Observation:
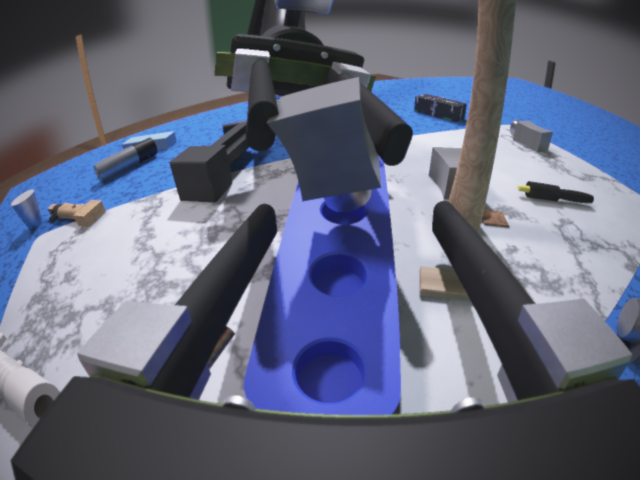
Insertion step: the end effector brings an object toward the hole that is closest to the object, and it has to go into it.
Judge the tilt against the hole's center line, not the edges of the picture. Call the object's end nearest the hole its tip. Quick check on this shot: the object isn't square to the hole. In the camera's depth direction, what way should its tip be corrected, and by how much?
Toward the camera, 4°
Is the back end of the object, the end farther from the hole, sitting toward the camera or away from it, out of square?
Toward the camera
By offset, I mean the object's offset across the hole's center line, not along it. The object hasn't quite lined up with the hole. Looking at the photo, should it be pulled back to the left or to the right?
It should be pulled back to the left.
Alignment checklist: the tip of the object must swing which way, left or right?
left
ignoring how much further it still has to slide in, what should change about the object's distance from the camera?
make it farther
